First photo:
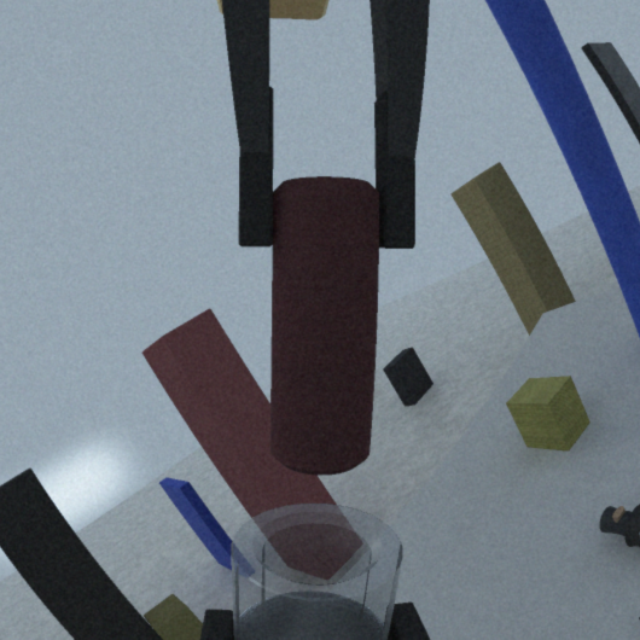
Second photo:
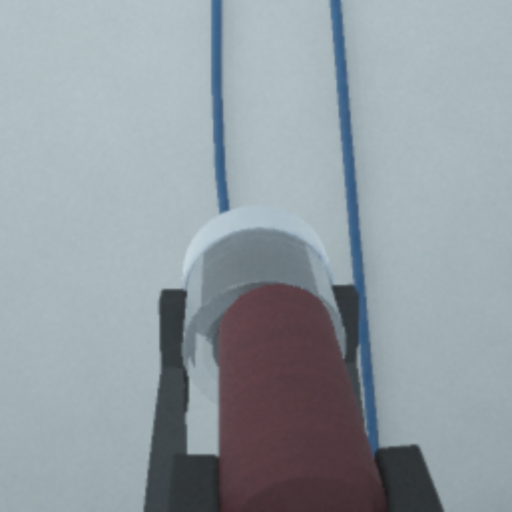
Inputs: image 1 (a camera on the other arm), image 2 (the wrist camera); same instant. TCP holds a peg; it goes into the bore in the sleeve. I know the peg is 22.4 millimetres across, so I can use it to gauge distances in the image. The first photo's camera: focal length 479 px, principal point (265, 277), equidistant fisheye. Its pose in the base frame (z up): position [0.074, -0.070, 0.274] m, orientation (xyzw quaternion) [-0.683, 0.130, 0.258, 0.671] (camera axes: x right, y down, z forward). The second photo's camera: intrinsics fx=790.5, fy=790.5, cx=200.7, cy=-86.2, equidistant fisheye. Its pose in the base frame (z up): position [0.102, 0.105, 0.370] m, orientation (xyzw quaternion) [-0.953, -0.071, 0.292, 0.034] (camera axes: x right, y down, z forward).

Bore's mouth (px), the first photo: (317, 544)
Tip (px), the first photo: (319, 457)
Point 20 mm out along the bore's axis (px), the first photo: (322, 462)
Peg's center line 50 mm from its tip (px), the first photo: (325, 232)
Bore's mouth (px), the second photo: (264, 351)
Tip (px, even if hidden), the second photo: (275, 329)
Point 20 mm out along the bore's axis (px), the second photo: (269, 399)
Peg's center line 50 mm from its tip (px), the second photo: (298, 481)
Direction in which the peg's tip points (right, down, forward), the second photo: [0.02, 0.04, 1.00]
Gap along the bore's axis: 14.6 mm
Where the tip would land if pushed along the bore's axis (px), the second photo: (270, 297)
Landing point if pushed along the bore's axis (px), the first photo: (316, 511)

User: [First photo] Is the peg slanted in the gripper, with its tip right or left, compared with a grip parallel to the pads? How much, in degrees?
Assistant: 0 degrees

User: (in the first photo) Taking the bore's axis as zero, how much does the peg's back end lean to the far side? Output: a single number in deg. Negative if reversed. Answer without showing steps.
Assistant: 1

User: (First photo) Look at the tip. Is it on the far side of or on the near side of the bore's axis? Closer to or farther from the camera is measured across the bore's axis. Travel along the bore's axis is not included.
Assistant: Far side
